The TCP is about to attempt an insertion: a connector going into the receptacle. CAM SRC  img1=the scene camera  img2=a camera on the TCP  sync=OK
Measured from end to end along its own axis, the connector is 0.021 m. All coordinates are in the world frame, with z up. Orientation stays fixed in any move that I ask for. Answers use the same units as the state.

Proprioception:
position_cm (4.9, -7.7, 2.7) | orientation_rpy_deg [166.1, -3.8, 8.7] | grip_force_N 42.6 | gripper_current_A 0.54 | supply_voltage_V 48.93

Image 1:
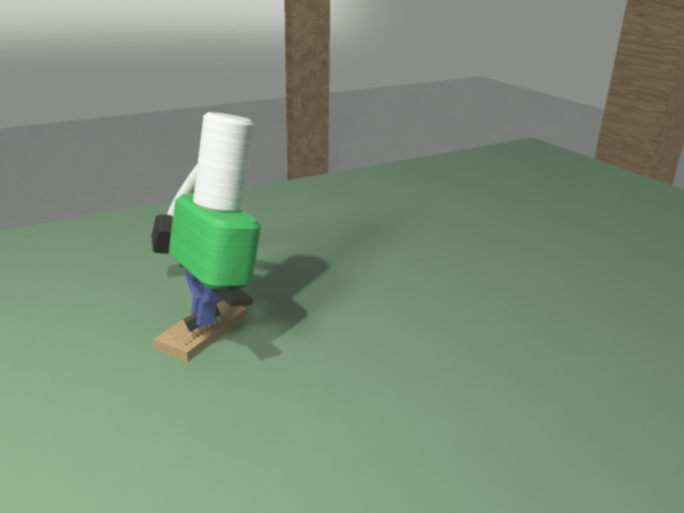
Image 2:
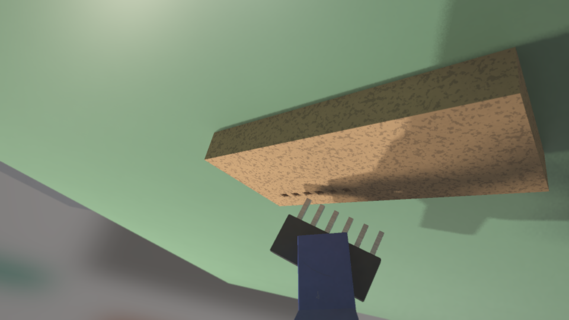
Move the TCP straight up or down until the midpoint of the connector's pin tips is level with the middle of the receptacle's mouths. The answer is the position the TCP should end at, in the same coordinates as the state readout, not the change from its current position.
(4.9, -7.7, 2.1)
